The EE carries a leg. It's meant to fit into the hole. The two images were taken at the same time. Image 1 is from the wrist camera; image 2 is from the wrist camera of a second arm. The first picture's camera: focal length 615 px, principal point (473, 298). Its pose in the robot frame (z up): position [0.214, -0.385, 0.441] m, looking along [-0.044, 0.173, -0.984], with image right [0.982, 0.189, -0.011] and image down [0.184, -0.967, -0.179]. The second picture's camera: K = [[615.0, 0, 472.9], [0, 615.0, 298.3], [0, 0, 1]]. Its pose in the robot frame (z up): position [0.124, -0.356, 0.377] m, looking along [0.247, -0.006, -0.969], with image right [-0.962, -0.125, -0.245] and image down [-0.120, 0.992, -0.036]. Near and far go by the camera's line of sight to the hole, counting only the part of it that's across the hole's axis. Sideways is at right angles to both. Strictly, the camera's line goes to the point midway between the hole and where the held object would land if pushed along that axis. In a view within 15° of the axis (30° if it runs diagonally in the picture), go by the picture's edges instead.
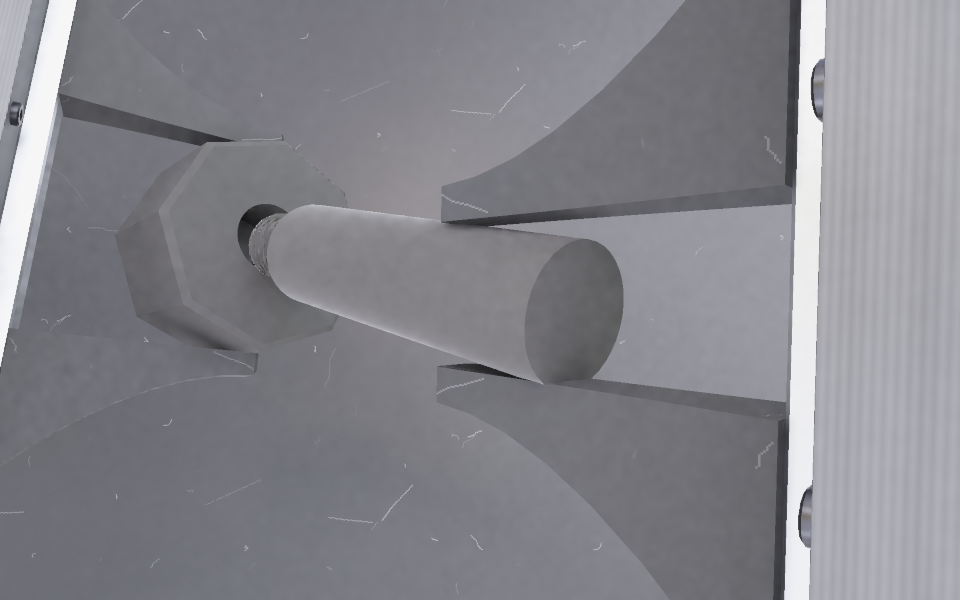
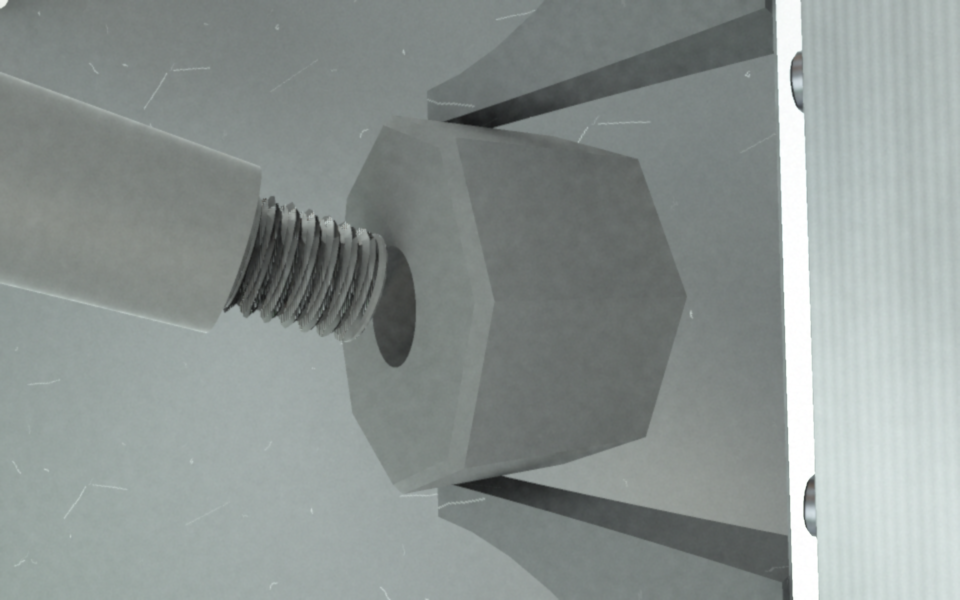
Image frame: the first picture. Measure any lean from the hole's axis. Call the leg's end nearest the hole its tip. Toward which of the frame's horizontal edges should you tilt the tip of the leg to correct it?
Toward the bottom edge
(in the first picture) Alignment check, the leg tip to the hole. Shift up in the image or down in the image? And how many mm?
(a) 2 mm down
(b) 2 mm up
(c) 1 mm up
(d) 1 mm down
b
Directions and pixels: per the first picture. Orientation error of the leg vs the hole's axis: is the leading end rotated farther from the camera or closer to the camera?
Farther
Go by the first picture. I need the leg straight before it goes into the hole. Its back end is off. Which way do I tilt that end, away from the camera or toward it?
Away from the camera.
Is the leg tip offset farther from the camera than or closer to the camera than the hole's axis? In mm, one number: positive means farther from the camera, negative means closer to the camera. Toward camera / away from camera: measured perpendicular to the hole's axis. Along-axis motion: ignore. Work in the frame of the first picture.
-1
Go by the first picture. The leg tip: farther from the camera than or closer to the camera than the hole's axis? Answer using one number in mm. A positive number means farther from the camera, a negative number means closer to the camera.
-1
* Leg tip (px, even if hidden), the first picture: (279, 246)
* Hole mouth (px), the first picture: (271, 238)
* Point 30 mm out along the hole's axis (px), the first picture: (342, 212)
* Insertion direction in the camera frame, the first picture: [-0.73, 0.12, 0.68]
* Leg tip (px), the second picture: (363, 288)
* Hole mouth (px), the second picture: (391, 306)
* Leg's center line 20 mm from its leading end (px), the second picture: (214, 243)
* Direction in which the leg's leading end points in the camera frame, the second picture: [0.83, 0.27, 0.49]
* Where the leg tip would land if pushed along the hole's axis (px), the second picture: (390, 288)
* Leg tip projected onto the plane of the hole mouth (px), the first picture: (271, 248)
